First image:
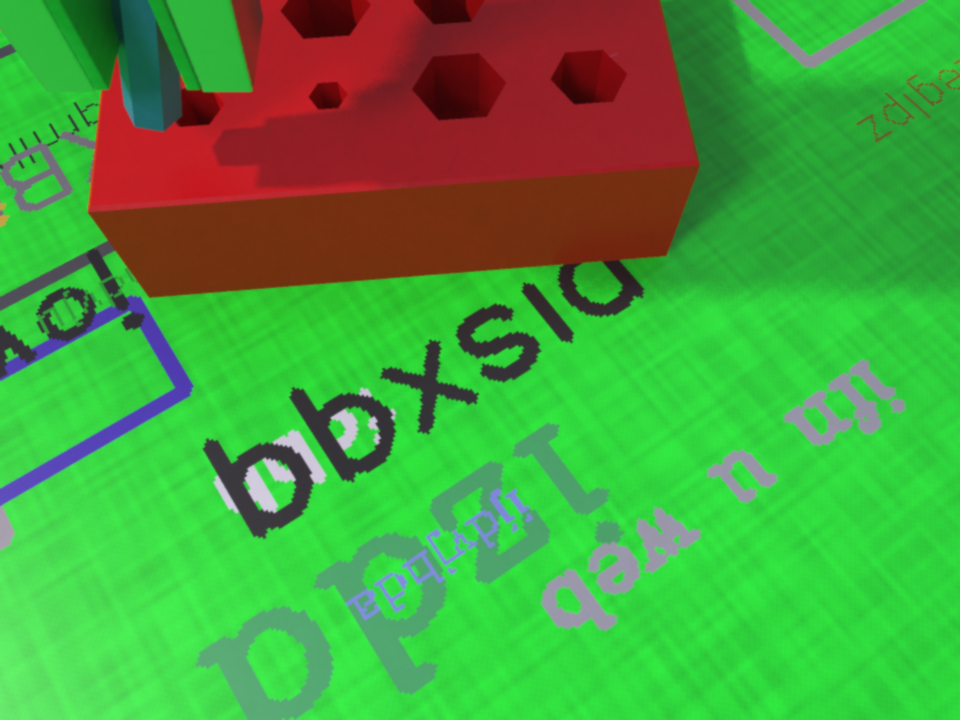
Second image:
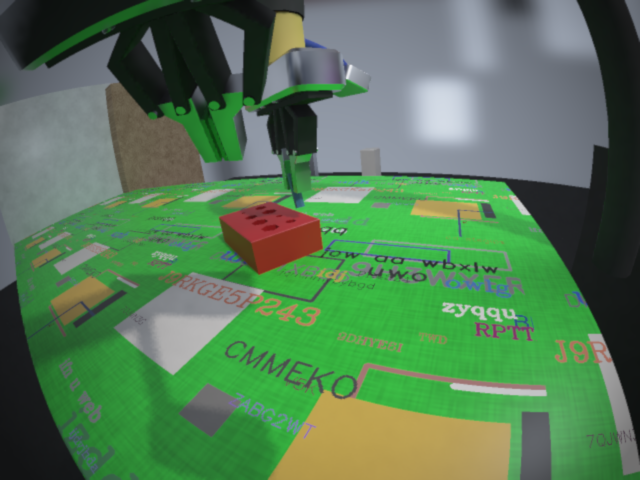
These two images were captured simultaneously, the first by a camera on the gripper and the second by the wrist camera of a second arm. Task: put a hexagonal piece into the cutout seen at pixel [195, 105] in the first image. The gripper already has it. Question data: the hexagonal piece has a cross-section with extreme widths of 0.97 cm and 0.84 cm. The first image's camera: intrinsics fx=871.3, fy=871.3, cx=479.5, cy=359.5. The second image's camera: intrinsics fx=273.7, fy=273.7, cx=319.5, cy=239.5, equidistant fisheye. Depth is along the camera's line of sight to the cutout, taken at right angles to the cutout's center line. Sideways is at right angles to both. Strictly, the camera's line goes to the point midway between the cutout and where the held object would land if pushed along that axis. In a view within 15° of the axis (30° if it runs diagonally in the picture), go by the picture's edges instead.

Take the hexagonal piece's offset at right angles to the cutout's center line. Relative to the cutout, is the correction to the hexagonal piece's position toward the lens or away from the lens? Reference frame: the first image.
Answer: Away from the lens
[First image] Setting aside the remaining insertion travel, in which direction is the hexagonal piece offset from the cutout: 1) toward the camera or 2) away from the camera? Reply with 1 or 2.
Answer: 1
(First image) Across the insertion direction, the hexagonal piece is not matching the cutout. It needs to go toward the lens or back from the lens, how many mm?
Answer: Back from the lens, 9.5 mm.
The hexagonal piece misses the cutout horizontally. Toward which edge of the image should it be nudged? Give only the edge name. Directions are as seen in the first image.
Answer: right
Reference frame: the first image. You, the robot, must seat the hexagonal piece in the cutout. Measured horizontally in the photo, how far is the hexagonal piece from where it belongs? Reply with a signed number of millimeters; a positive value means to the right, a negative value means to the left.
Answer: -7.4 mm
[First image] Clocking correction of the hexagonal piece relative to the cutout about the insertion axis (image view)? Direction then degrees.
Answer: CCW 5 deg
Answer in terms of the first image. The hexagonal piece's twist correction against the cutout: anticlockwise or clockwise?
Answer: The twist correction is anticlockwise.
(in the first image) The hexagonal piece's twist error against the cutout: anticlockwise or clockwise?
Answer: The twist error is clockwise.
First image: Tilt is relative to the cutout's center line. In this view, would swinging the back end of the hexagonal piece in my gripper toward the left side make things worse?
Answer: No
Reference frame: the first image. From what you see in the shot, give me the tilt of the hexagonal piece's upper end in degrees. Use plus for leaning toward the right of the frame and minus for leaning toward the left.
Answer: 14°
